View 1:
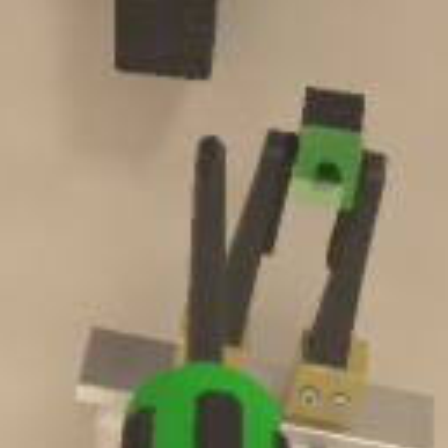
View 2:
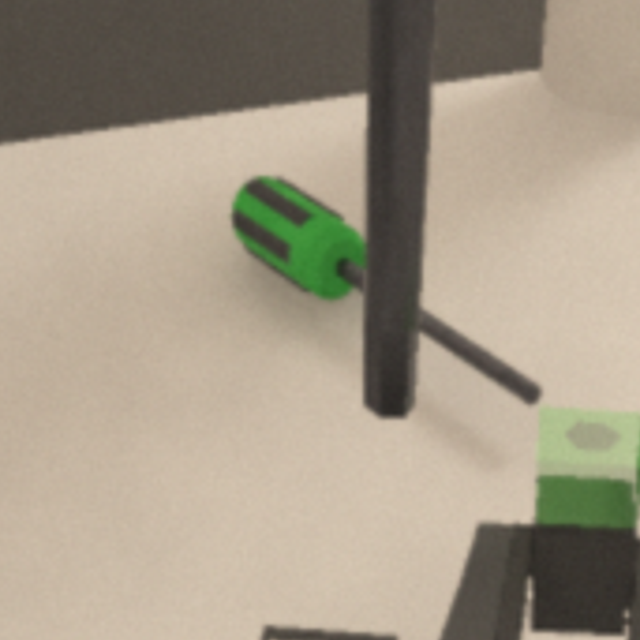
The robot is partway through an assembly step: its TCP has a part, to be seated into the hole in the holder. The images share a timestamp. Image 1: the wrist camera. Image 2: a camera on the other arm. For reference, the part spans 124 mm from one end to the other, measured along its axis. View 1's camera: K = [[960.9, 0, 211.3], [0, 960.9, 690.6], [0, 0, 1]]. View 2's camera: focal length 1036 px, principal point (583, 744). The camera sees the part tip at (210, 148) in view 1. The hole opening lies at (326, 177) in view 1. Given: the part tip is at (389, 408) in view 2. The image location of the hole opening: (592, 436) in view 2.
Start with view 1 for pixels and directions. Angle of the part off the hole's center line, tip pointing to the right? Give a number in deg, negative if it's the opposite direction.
-5.2
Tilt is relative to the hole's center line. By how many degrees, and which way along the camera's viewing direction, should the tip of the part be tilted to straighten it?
1.8° toward the camera
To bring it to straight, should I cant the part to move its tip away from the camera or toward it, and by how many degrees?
Tip toward the camera, 1.8°
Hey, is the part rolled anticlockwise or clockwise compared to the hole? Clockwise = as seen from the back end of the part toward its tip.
anticlockwise
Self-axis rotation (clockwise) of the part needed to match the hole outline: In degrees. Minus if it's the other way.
15.3
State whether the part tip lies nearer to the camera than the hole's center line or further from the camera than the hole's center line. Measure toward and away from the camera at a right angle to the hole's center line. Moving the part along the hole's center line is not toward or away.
nearer
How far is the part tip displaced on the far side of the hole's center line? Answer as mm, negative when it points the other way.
-2.1
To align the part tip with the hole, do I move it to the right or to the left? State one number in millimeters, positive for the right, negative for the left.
22.4
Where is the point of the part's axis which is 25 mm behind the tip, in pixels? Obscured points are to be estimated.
(208, 214)
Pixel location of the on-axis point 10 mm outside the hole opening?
(324, 204)
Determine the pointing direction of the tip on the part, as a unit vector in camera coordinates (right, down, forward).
[0.01, -0.80, 0.60]
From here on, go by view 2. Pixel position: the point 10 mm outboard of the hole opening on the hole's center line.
(600, 350)
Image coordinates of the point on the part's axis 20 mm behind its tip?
(395, 219)
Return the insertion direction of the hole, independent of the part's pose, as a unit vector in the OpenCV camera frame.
[-0.08, 0.66, 0.75]
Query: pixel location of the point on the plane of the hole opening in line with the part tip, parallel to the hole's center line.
(389, 411)
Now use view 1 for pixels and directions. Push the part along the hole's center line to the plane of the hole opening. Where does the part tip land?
(210, 148)
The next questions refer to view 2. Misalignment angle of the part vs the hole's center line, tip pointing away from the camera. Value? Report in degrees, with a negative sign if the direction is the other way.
-1.5
